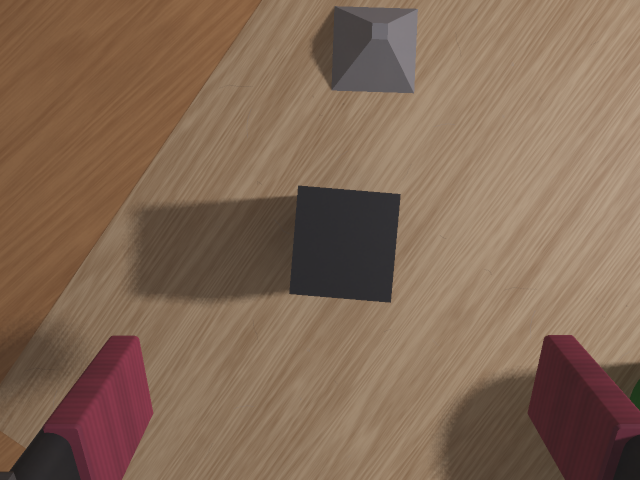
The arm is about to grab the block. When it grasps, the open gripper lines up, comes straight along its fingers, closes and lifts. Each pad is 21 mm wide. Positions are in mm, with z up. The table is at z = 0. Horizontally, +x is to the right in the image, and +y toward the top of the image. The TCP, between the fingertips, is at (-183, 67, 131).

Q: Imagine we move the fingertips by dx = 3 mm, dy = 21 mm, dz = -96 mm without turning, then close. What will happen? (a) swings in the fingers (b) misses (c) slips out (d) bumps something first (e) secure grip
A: e
